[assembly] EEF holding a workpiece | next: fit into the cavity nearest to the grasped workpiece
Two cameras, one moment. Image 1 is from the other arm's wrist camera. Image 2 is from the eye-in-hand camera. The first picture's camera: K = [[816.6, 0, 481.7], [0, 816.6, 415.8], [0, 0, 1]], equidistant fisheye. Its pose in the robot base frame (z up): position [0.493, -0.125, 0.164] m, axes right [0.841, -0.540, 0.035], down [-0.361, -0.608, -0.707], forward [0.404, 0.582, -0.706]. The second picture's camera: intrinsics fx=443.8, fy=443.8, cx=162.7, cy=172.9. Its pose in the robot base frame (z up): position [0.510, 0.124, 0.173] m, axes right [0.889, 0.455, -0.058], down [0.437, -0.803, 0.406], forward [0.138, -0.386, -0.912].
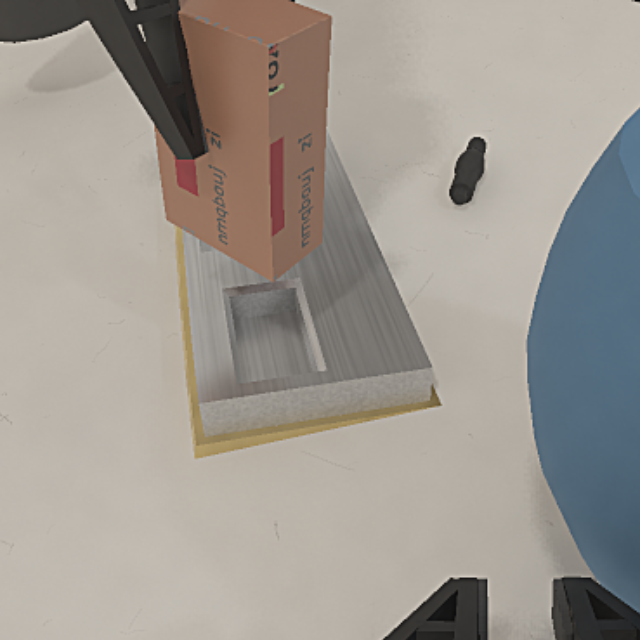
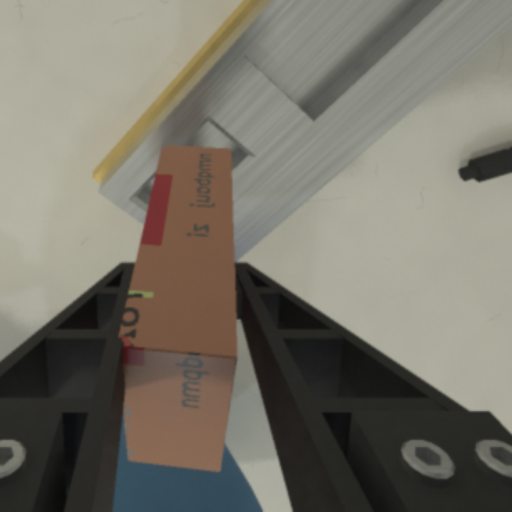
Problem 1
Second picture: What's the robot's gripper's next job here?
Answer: Tilt the workpiece's rear end 7° to the right and 6° toward the viewer, pivoting on its tip. Roll it 40° clockwise, as seen from its rear end. Move the workpiece 7.5 mm away from the viewer. Then slide it straight in.
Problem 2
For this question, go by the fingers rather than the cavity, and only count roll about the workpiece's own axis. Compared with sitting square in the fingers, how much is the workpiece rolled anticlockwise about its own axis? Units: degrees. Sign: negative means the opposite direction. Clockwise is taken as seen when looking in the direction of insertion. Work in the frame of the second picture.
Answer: 0
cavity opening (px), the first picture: (270, 326)
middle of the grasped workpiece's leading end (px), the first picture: (242, 231)
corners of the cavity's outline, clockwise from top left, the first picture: (228, 291), (294, 282), (318, 366), (243, 378)
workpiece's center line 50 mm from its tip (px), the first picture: (235, 73)
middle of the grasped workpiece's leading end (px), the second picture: (193, 202)
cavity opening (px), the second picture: (191, 178)
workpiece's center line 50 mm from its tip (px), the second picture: (181, 336)
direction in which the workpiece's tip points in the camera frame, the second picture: [0.11, -0.55, 0.83]
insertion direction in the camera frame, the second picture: [0.00, -0.45, 0.89]
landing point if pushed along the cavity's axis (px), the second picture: (189, 161)
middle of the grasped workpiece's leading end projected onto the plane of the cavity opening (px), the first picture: (250, 319)
